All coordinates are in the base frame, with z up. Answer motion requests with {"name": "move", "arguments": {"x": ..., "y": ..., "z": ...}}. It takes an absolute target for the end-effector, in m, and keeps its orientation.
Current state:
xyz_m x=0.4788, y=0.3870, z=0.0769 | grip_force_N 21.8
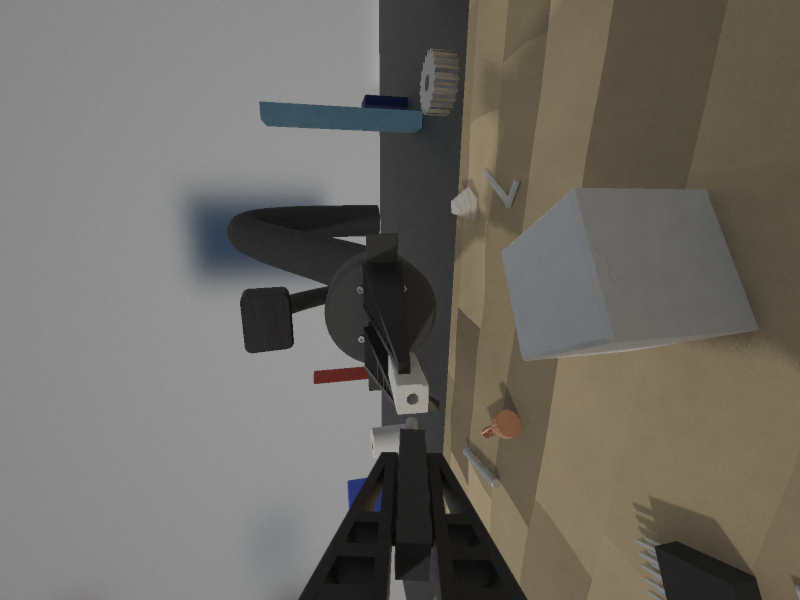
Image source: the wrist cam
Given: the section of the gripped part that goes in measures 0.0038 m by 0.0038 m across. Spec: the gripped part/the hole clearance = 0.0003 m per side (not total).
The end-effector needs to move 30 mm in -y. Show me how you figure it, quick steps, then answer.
Now at x=0.4788, y=0.3870, z=0.0769
Move by x=0.0000, y=-0.0300, z=0.0000
x: 0.4788 + 0.0000 = 0.4788
y: 0.3870 - 0.0300 = 0.3570
z: 0.0769 + 0.0000 = 0.0769
Answer: {"name": "move", "arguments": {"x": 0.4788, "y": 0.3570, "z": 0.0769}}
